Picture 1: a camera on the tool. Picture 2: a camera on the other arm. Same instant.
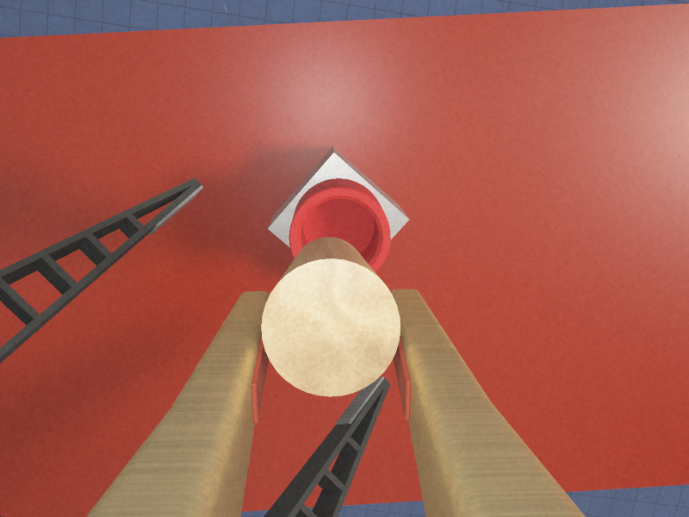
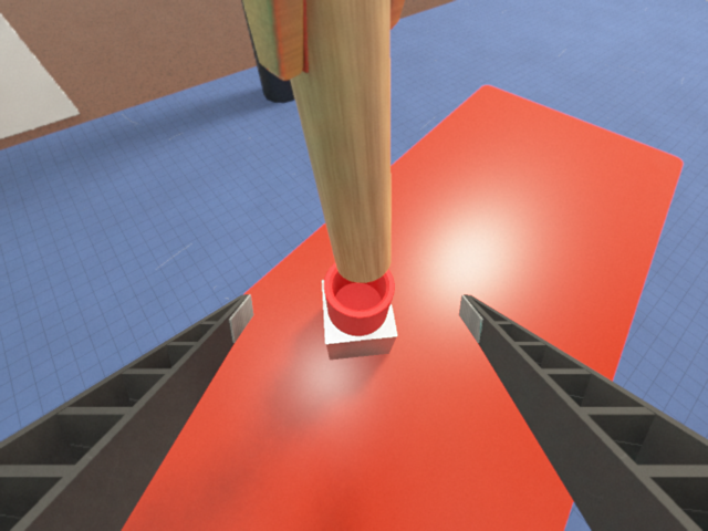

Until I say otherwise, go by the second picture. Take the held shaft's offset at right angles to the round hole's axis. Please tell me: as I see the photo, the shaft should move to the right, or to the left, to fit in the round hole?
To the left

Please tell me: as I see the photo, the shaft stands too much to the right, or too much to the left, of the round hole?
Too much to the right

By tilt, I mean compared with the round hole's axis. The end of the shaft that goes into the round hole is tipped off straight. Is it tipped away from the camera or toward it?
toward

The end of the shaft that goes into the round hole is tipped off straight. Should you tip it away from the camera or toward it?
away

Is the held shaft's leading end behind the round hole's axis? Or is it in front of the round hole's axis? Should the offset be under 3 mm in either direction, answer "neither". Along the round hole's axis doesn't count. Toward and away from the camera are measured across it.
In front
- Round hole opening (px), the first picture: [340, 238]
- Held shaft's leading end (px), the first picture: [328, 272]
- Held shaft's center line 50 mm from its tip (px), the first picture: [329, 291]
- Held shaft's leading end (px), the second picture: [363, 259]
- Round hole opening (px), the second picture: [359, 283]
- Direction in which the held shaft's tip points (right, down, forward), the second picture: [0.10, 0.61, 0.79]
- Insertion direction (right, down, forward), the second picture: [-0.02, 0.52, 0.85]
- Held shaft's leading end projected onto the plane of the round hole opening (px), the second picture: [360, 294]
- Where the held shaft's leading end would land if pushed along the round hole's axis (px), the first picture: [328, 250]
